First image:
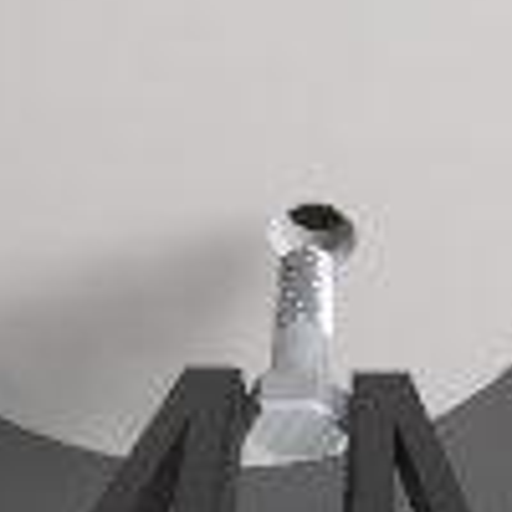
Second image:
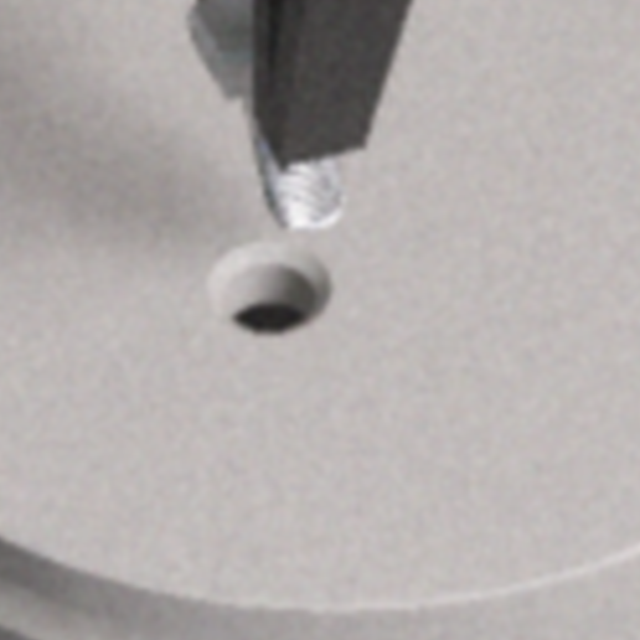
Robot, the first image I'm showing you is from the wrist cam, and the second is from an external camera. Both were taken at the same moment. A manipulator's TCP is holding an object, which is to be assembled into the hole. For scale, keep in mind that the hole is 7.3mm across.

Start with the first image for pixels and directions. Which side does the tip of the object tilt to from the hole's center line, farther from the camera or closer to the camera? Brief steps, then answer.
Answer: Tip at (307, 263)
20 mm back along its center line: (296, 418)
If it were straight, that would be at (293, 393)
The difference has a component of 26.5 px farther from the camera
At about 7.36 px/mm, that's 26.5 / 7.36 = 3.6 mm
Its back end leans asin(3.6 / 20) = 10° that way, so its tip points closer to the camera
Final answer: closer
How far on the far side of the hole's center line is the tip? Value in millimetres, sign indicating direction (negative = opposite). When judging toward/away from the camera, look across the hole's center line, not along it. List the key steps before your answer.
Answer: The first image: tip at (307, 263), hole at (312, 236)
The second image: tip at (307, 203), hole at (269, 287)
Let g be the gap along the axis, d the offset away from the first image's camera, and s the offset to the right in the first image
s ≈ -0.3 mm
In the first image it looks 2.9 mm out along the axis: 0.61 g + 0.79 d = 2.9
In the second image it looks 6.3 mm out along the axis: 0.66 g - 0.17 d - 0.73 s = 6.3
Solving: g = 8.5 mm, d = -2.9 mm
Final answer: -2.9
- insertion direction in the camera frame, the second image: [0.09, 0.51, 0.86]
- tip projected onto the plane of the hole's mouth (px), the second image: (304, 278)
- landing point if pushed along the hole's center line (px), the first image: (312, 216)
